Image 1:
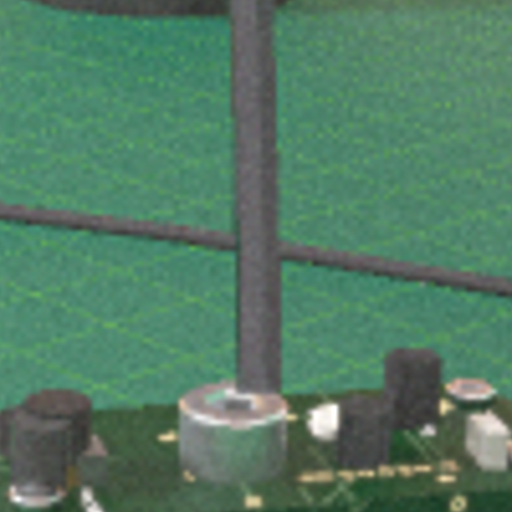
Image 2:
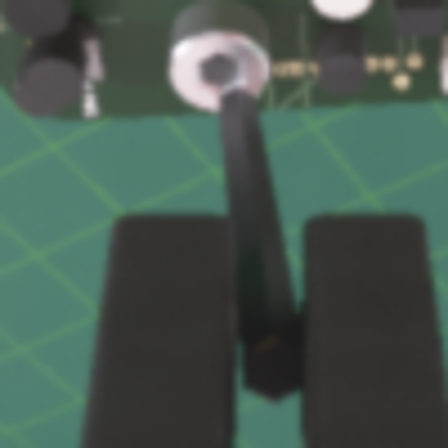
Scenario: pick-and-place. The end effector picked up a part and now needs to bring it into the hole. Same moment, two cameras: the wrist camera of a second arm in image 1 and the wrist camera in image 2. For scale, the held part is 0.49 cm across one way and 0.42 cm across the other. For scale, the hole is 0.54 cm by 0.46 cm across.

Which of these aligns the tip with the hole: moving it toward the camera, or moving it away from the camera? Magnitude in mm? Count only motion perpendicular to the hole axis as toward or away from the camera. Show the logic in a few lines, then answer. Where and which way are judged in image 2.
Image 2: tip at (236, 105), hole at (219, 74)
Image 1: tip at (259, 393), hole at (234, 401)
Let g be the gap along the axis, d the offset away from image 2's camera, and s the offset to the right in image 2
s ≈ 2.1 mm
In image 2 it looks 3.4 mm out along the axis: 0.63 g + 0.77 d - 0.01 s = 3.4
In image 1 it looks 0.9 mm out along the axis: 0.92 g - 0.38 d + 0.08 s = 0.9
Solving: g = 2.0 mm, d = 2.8 mm
Answer: toward, 2.8 mm
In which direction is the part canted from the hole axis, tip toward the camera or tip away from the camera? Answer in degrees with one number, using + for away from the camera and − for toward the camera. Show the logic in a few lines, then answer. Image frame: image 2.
If it were straight, the part would be seen about 41° from end-on
It's seen about 15° from end-on
Its tail end leans 41 - 15 = 26° toward the camera, so its tip points away from the camera
Answer: 26
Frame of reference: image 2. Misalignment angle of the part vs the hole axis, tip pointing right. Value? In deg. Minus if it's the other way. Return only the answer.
-2
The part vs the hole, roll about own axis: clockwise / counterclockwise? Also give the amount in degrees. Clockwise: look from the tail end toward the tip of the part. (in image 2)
Can't tell exactly from this view: probably between 10° clockwise and 22° counterclockwise. I'd look again from closer, or from another side.
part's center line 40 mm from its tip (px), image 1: (251, 10)
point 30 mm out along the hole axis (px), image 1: (243, 121)
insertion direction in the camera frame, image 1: [0.03, 0.90, 0.43]
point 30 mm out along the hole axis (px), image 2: (213, 271)
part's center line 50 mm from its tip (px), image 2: (259, 266)
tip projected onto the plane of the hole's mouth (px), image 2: (237, 94)
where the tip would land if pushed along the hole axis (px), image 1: (258, 411)
